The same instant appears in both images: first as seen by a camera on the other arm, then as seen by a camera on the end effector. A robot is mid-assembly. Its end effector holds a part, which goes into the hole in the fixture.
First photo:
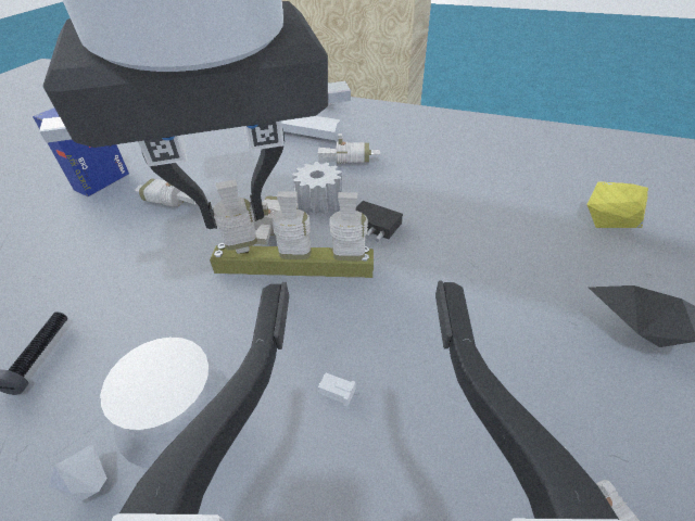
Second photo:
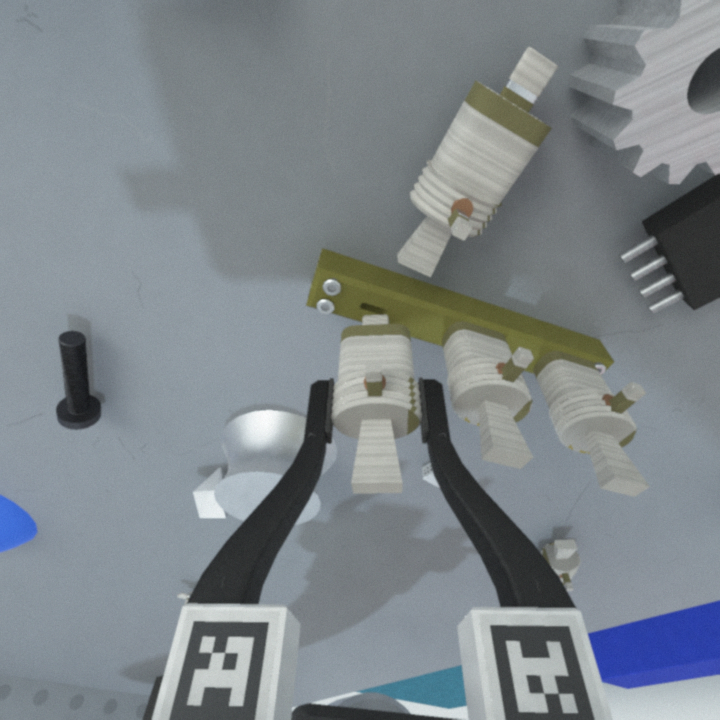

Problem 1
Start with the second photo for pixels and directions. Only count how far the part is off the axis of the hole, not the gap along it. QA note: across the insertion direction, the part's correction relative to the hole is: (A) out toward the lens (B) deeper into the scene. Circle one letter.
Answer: A
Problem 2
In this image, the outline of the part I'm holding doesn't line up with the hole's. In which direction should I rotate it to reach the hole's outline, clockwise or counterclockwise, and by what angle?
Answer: Clockwise, 23°.
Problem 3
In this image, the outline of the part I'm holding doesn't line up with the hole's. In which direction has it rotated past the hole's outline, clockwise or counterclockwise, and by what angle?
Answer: Counterclockwise, 23°.
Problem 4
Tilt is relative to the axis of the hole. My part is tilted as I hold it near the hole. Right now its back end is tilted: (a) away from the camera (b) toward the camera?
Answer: a
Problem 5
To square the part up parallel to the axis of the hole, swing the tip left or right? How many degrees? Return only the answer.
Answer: Right, 1°
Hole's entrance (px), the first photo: (242, 251)
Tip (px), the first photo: (243, 251)
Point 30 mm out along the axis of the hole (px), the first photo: (232, 213)
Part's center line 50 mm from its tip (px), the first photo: (227, 189)
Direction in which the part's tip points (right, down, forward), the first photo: [-0.03, 0.65, 0.76]
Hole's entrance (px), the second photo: (373, 310)
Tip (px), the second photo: (375, 317)
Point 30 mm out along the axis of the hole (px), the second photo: (372, 379)
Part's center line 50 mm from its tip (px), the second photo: (377, 472)
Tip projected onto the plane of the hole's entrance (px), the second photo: (375, 314)
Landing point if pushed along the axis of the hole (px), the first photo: (243, 253)
